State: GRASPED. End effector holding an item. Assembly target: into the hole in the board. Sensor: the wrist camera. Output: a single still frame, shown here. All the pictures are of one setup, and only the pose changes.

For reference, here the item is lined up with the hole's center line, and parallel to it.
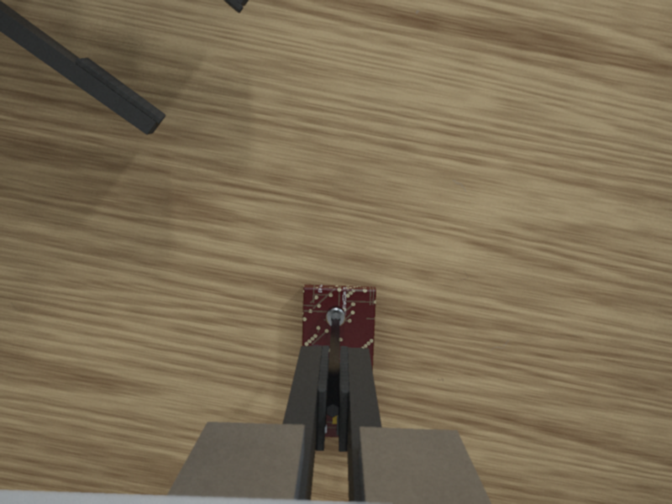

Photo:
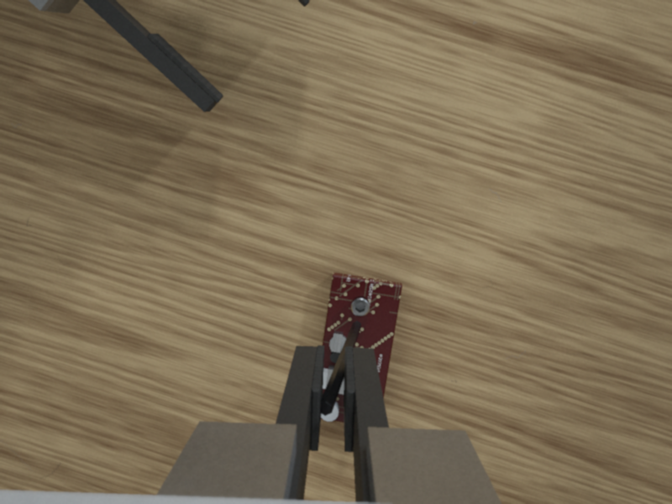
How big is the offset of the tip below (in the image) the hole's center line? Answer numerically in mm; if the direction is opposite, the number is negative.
2.9
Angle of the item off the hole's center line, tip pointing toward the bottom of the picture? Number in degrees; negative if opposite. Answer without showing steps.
0

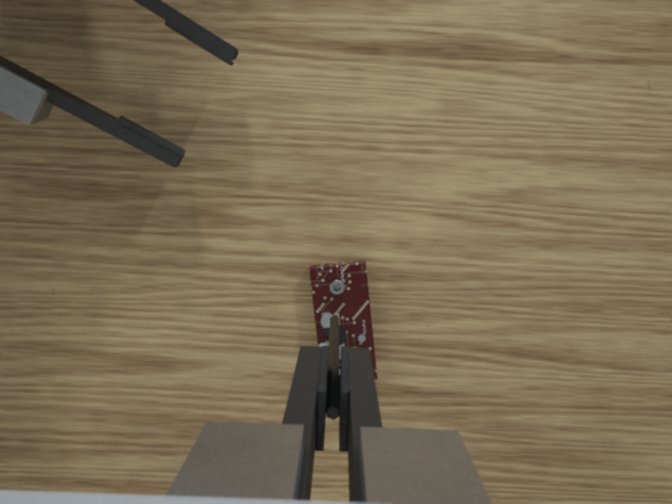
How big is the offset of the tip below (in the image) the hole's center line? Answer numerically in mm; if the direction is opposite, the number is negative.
-1.8
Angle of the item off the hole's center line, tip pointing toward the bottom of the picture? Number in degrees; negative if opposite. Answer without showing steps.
-1

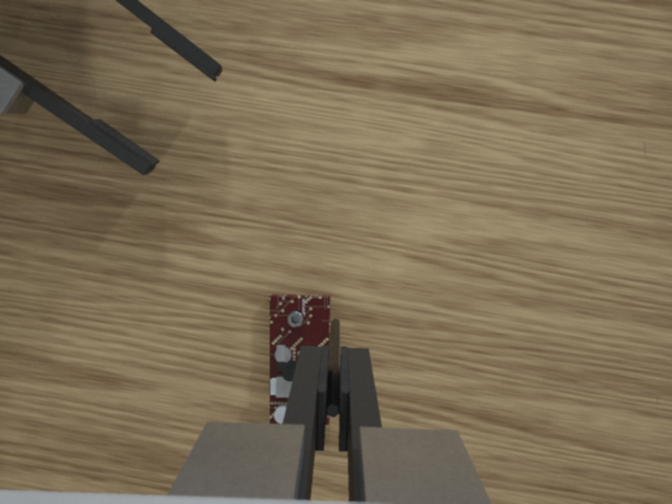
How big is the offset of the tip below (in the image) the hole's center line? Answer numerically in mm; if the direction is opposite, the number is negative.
-6.5
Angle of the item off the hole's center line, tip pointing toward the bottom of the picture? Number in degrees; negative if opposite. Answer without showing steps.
-6

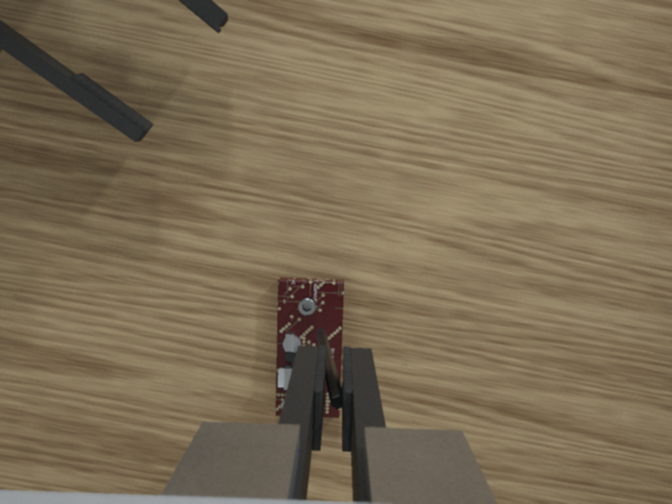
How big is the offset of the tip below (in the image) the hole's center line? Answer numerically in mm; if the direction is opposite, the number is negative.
2.6
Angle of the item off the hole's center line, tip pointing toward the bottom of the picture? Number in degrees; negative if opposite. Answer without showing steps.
4

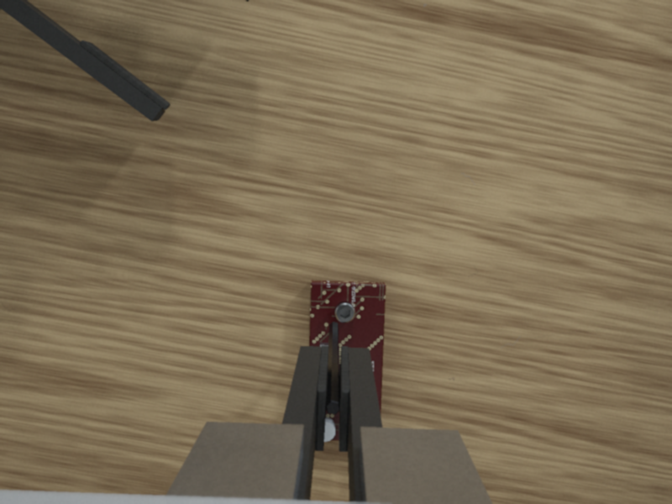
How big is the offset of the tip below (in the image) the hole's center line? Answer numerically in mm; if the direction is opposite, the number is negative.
4.7
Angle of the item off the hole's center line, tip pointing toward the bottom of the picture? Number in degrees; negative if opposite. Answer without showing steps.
-2

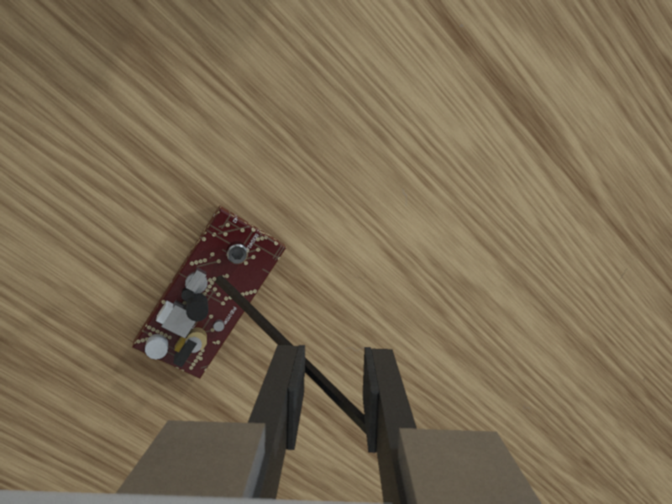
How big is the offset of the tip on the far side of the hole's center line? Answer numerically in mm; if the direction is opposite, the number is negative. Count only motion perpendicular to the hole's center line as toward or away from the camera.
3.2
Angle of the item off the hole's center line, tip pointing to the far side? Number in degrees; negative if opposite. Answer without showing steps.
-20

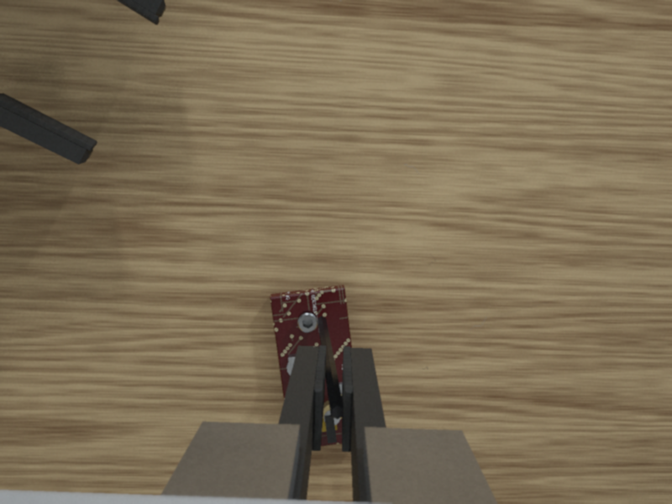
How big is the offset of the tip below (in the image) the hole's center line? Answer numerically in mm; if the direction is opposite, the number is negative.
-1.0
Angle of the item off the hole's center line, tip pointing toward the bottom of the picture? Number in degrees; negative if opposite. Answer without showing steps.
-2
